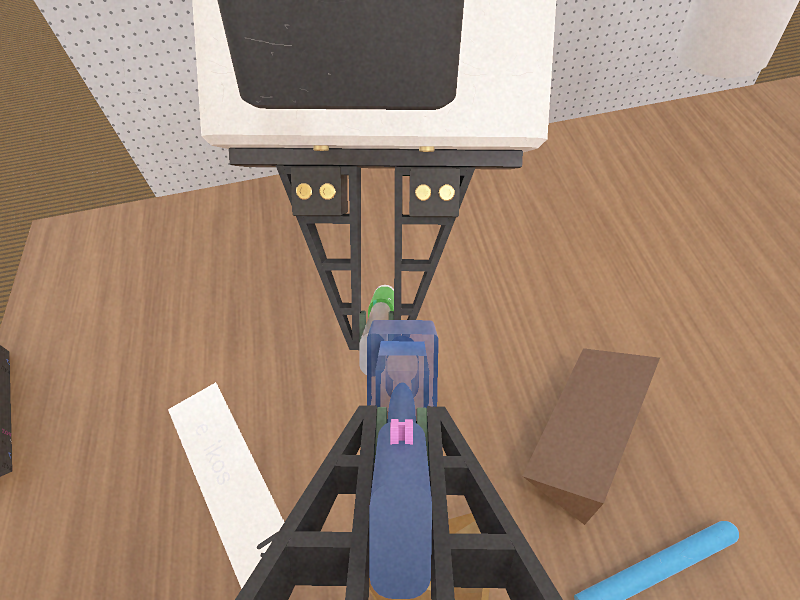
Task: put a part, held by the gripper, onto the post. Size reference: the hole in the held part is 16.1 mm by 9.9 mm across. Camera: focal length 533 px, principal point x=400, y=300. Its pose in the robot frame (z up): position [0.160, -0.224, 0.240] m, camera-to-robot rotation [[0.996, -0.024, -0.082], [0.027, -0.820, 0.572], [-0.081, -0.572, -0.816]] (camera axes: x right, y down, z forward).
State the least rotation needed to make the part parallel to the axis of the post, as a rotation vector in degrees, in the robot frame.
[0, 0, 0]
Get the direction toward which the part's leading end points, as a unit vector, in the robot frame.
[-0.07, 0.69, -0.72]
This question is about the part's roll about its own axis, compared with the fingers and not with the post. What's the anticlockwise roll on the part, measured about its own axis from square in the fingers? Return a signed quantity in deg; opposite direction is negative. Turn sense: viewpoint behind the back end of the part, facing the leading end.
0
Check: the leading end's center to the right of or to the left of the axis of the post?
right
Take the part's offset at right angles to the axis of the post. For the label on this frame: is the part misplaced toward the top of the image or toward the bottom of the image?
Bottom
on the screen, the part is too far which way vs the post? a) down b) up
a
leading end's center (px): x=402, y=359
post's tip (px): x=372, y=354
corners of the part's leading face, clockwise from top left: x=371, y=319, x=434, y=320, x=432, y=398, x=371, y=398
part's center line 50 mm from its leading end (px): x=401, y=414
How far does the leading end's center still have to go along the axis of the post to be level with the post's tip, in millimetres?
Can't tell exactly from nearly end-on: probably 0 to 3 mm. A look from the side would help.
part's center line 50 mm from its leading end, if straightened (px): x=401, y=414
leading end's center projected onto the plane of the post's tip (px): x=402, y=359
